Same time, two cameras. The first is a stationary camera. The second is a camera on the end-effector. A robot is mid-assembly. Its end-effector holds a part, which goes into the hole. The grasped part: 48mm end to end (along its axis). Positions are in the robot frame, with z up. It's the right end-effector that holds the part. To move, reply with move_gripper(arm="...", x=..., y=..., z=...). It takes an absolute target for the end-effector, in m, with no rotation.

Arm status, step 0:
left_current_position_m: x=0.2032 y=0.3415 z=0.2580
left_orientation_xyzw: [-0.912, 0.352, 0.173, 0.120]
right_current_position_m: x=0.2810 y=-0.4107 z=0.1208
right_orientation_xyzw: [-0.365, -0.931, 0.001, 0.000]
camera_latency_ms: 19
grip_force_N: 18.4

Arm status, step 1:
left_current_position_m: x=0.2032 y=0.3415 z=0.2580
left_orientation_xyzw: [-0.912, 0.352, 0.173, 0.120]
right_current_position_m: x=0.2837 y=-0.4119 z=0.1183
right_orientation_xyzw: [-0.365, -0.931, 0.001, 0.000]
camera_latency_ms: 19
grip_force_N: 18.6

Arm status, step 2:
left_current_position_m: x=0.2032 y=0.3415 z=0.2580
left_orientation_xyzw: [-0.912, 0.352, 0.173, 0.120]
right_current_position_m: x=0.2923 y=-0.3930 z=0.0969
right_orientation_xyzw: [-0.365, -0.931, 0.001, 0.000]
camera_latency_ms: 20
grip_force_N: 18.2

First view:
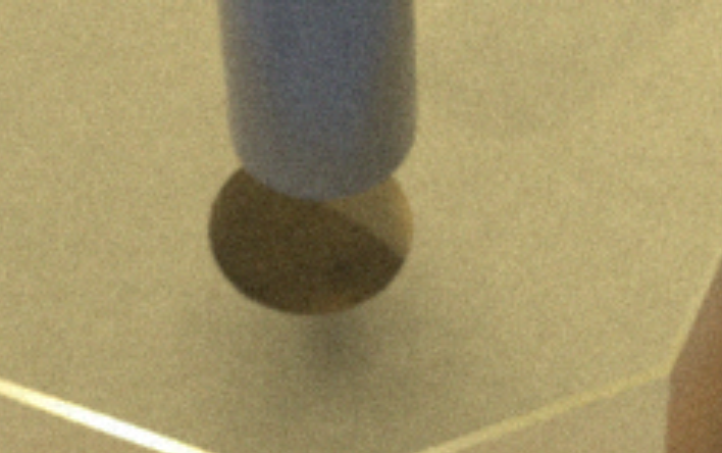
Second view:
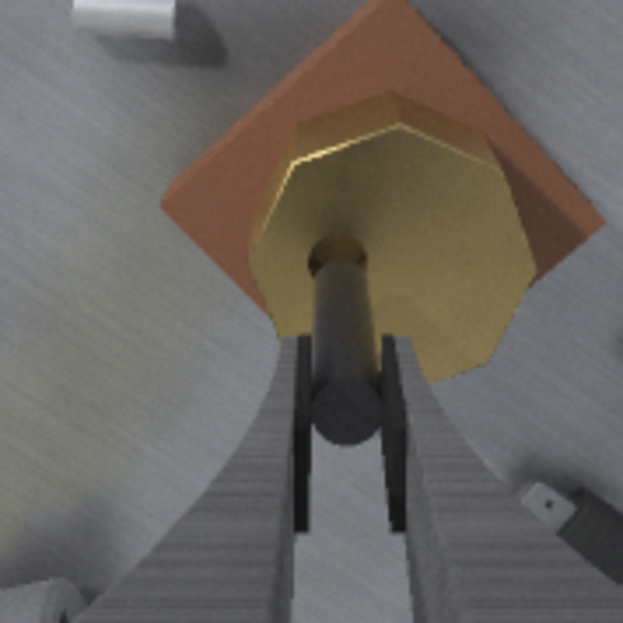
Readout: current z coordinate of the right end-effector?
0.0969 m
